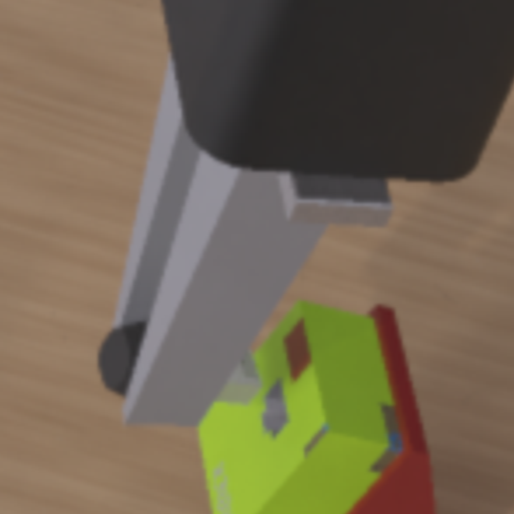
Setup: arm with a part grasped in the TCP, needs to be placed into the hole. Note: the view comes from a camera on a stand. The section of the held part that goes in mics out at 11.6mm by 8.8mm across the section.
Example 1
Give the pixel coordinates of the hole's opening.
(276, 408)
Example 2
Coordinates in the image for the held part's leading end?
(249, 374)
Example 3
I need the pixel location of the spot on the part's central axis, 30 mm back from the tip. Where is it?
(127, 360)
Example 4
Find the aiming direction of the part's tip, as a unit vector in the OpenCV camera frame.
[0.76, 0.16, 0.63]
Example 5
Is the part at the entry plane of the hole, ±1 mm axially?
No
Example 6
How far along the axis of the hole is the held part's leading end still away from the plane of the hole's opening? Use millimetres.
7 mm
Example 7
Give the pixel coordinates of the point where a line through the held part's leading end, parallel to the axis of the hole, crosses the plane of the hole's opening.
(277, 381)
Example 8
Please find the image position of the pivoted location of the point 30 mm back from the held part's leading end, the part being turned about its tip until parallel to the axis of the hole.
(125, 345)
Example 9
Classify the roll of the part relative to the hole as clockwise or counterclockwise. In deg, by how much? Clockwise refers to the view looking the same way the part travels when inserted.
Hard to tell from this view: somewhere between 5° clockwise and 26° counterclockwise. A closer look or another angle would help.
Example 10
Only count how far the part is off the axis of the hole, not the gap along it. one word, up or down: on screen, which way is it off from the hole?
up
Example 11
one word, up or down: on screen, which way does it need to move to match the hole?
down
